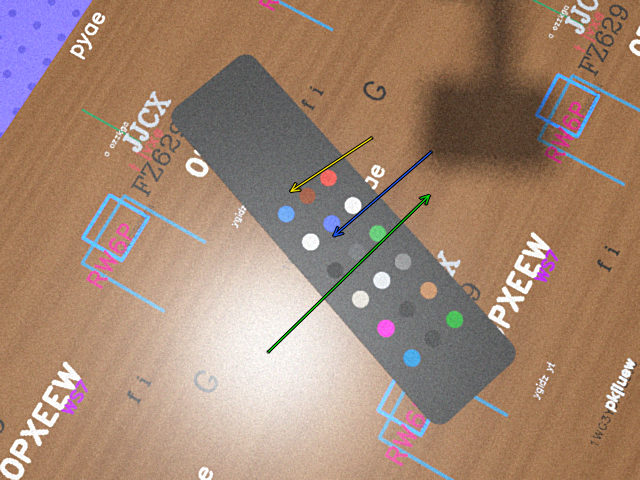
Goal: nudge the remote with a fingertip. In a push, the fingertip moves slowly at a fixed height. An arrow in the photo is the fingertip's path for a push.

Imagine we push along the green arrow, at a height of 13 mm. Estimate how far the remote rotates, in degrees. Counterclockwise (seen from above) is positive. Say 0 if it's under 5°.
44
